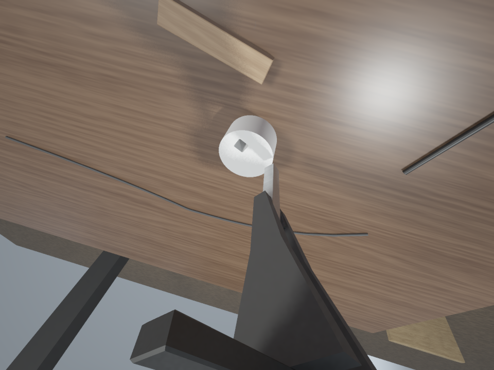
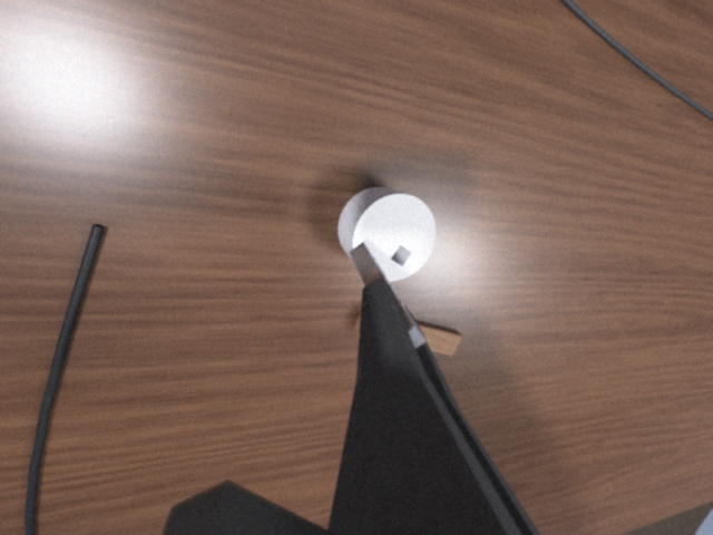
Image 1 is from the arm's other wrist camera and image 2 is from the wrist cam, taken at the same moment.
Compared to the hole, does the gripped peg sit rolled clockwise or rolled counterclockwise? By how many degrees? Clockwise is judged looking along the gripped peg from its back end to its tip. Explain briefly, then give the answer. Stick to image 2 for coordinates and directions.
Across its tip, its midline runs from (354, 257) to (367, 247)
Matched to the hole, that would run from (355, 258) to (365, 246)
So it's rolled about 17° clockwise
Final answer: clockwise, 17°
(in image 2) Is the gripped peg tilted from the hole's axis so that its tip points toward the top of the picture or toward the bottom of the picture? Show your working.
Tip at (360, 252)
30 mm back along its center line: (373, 276)
If it were straight, that would be at (379, 269)
The difference has a component of 6.7 px toward the bottom of the picture
At about 1.78 px/mm, that's 6.7 / 1.78 = 3.8 mm
Its back end leans asin(3.8 / 30) = 7° that way, so its tip points toward the top of the picture
Final answer: up
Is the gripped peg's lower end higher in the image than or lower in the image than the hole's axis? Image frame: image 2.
higher
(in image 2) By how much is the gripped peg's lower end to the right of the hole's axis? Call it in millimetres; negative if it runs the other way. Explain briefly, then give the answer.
Tip at (360, 252), hole at (401, 255)
Gap along the axis ≈ 16.8 mm
Pushed straight in, it lands at (351, 244)
Its miss has a component of 50.3 px left
Scale that way ≈ 1.4 px/mm
Offset = 50.3 / 1.4 = 35.9 mm
Final answer: -35.9
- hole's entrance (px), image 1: (241, 145)
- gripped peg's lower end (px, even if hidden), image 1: (271, 169)
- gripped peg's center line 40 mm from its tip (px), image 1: (271, 194)
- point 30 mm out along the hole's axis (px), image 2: (423, 271)
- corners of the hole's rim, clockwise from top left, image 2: (400, 244), (412, 252), (402, 267), (390, 259)
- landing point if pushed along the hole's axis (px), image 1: (273, 159)
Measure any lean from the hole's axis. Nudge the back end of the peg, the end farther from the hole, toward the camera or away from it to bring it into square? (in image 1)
Away from it
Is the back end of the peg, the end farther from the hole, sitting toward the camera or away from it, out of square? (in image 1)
Toward the camera
